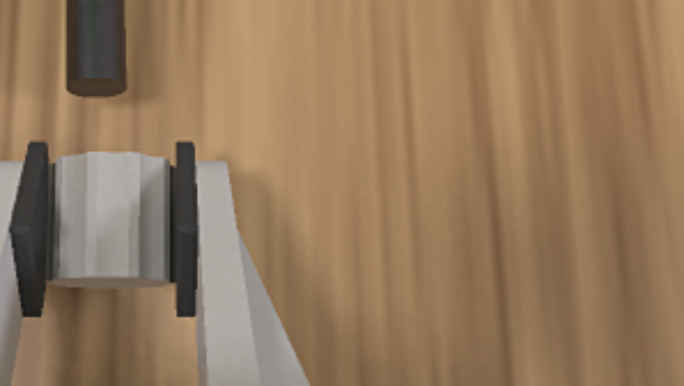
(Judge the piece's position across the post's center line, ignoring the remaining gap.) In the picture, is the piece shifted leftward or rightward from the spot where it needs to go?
It's shifted rightward.
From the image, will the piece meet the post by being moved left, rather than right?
Yes
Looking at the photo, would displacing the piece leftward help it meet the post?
Yes
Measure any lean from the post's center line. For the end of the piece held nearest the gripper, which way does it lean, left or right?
left
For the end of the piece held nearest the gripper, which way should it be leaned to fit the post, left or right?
right
